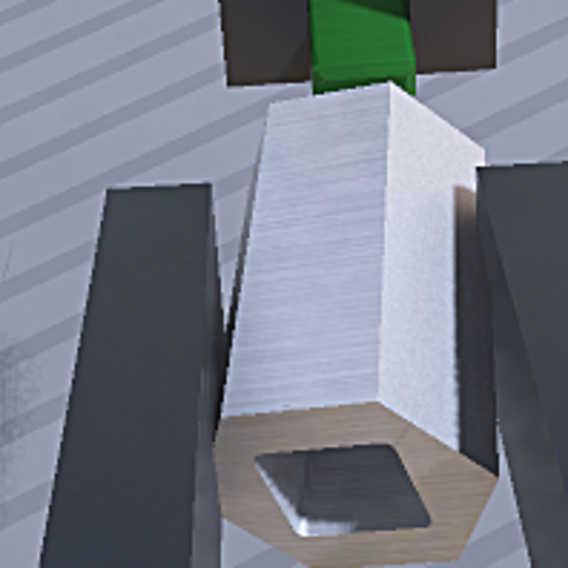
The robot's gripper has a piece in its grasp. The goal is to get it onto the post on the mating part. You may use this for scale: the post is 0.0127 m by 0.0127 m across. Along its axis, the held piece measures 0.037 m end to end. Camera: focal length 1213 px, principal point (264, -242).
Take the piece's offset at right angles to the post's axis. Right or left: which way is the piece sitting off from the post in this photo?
left
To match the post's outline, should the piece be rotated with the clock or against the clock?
with
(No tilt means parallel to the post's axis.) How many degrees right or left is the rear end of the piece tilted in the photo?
7.9° left.
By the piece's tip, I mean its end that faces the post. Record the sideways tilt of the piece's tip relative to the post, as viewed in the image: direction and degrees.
Right, 7.9°
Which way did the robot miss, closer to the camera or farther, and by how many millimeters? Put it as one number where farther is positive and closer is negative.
-3 mm
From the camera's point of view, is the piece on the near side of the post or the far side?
The near side.
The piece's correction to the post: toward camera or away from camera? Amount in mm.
Away from camera, 3 mm.
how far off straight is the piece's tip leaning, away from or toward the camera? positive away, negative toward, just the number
+10.4°
